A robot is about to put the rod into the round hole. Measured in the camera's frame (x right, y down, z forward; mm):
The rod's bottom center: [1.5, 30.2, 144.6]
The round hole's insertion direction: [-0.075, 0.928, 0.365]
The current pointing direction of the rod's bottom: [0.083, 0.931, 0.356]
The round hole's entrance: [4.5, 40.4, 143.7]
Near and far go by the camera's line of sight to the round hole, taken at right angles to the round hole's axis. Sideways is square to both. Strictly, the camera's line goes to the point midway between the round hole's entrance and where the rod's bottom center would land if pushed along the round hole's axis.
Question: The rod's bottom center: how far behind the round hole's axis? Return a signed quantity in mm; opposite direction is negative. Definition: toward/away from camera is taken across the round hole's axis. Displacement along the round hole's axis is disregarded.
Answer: +4.3
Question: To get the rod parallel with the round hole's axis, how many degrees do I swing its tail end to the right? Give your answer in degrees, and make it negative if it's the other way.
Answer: +9
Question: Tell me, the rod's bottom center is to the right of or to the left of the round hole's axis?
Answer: left
